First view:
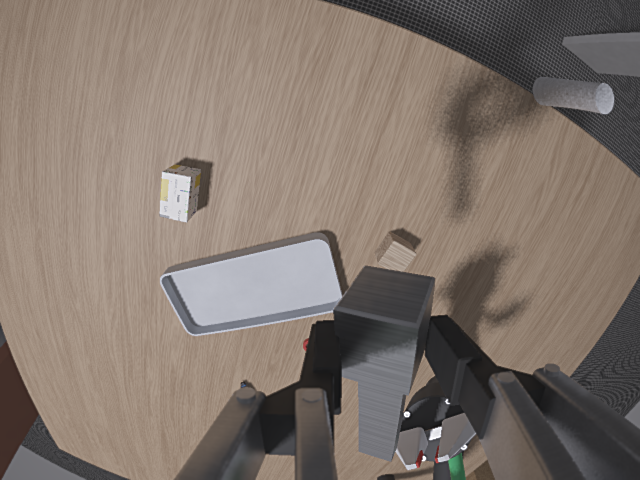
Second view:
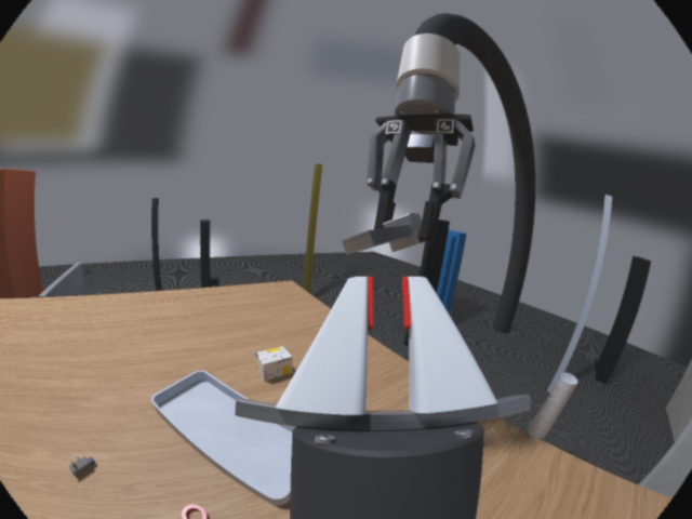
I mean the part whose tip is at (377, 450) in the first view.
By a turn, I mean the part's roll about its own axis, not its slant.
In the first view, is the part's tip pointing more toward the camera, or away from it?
away
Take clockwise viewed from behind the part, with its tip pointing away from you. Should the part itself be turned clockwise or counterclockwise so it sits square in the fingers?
counterclockwise
